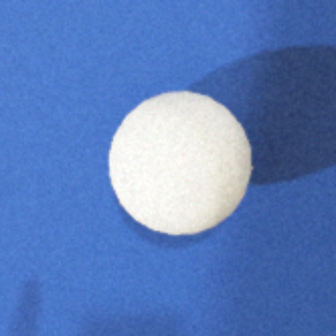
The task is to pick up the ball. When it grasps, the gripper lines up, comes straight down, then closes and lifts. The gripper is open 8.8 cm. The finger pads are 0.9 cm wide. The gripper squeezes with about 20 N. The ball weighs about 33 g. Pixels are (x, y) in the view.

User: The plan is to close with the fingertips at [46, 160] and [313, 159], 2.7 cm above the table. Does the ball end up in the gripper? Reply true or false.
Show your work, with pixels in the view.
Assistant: Way in: clear.
The fingers overlap it by 2.1 cm from their tips.
Width at the pads: 4.6 cm
Once gripped, the pads press on it about 10° from head-on.
Weight: about 33 g
Center of mass: [180, 162], 0.2 cm horizontally from the middle of where it's gripped
The pads can hold that.
Answer: true
